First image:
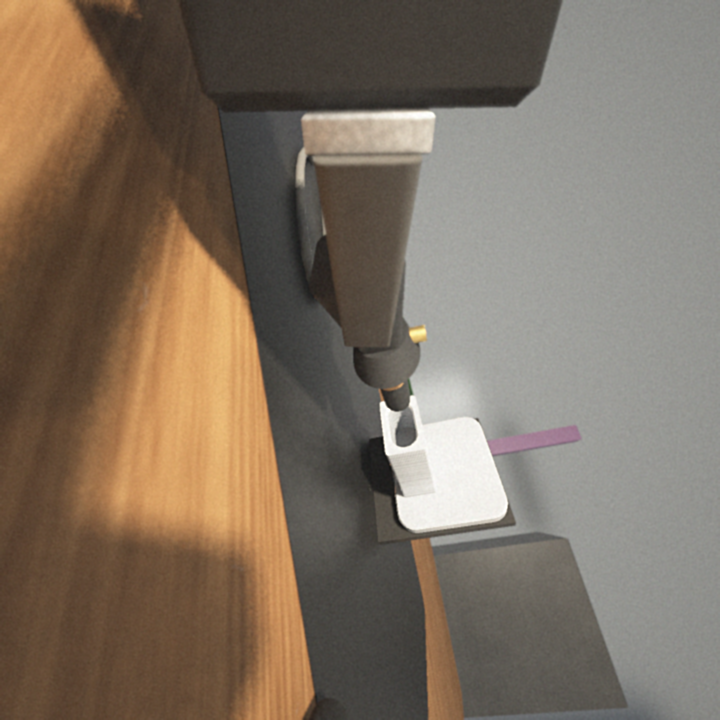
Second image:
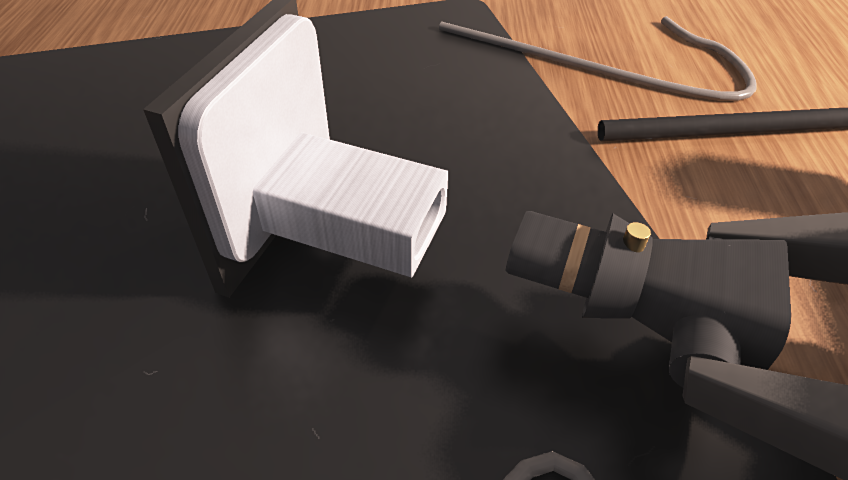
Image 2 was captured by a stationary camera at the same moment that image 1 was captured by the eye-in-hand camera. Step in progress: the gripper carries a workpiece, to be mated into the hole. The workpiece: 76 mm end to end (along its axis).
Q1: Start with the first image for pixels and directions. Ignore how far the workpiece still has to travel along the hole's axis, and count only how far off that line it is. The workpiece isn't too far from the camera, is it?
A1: No, it isn't.
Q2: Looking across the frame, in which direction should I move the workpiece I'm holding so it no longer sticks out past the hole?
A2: To the left.
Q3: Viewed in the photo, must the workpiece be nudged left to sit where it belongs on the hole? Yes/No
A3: Yes
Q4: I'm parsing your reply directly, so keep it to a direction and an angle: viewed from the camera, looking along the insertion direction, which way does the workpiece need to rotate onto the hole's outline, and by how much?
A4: counterclockwise 3.4°
